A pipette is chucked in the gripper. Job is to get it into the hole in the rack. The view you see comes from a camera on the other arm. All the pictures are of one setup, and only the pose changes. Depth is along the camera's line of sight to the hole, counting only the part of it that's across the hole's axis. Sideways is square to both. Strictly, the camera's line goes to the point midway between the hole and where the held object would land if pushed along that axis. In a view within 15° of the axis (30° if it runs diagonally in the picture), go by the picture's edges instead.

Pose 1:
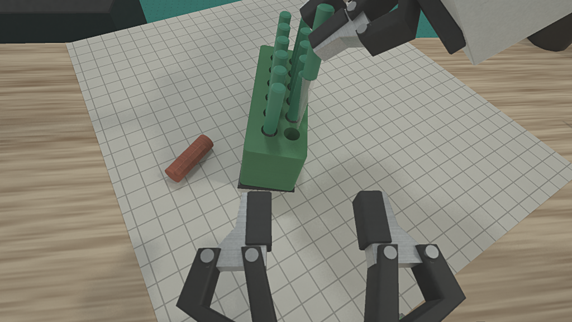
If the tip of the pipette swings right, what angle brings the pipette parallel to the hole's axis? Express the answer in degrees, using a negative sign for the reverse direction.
-4.0
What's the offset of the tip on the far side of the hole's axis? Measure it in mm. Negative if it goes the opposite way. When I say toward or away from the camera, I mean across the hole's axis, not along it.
1.5
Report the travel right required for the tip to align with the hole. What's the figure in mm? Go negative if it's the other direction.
-2.3
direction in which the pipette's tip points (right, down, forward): [-0.16, 0.69, 0.71]

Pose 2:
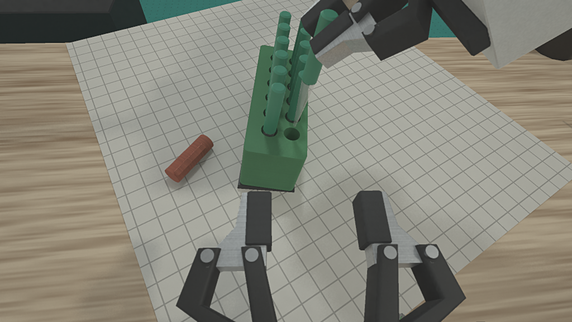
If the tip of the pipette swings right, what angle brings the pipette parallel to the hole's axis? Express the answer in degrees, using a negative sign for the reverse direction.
0.0
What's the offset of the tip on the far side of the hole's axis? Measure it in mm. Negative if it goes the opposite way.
0.0
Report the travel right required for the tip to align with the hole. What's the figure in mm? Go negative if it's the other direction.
0.0
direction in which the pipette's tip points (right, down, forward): [-0.19, 0.55, 0.81]

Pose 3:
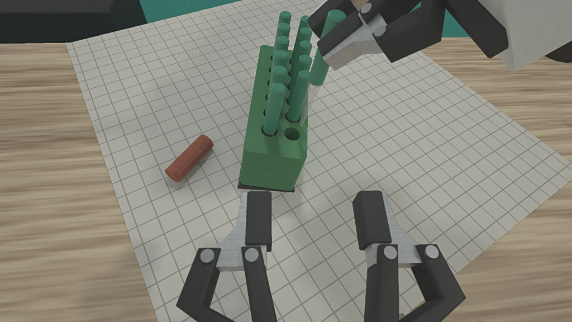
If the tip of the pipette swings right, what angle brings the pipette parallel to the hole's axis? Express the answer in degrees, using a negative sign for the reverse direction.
-0.4
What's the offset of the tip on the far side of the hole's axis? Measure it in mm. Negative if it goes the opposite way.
-0.1
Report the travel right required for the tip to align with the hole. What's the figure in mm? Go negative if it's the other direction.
-3.9
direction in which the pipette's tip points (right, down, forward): [-0.17, 0.52, 0.84]

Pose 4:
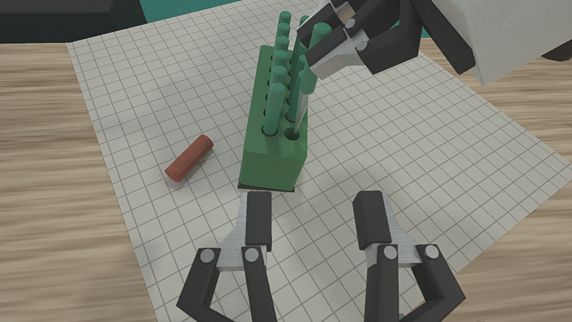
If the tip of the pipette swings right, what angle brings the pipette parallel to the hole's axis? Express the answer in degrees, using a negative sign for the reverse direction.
-2.3
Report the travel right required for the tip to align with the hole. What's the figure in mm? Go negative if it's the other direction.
-2.0
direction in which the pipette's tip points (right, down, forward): [-0.14, 0.55, 0.82]

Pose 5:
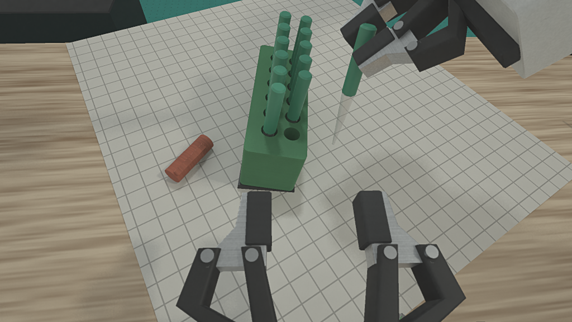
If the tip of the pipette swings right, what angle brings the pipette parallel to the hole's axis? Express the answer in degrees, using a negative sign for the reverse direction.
-7.6
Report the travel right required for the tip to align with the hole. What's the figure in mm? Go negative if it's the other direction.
-29.0
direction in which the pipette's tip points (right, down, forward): [-0.13, 0.74, 0.66]

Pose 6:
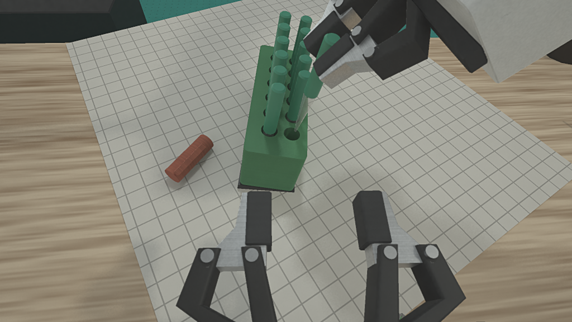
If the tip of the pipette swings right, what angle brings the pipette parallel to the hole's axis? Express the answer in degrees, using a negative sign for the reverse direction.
2.6
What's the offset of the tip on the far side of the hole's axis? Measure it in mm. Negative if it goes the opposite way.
3.4
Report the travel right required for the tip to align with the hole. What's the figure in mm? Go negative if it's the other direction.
-1.5
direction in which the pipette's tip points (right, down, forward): [-0.20, 0.47, 0.86]

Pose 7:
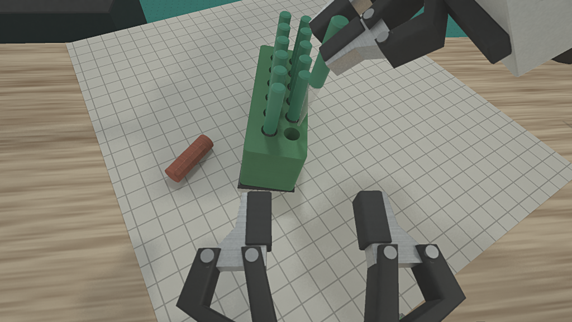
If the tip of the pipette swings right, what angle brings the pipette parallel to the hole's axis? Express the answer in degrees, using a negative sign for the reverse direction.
2.2
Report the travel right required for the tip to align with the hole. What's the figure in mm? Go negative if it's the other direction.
-2.4
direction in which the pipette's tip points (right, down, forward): [-0.20, 0.49, 0.85]
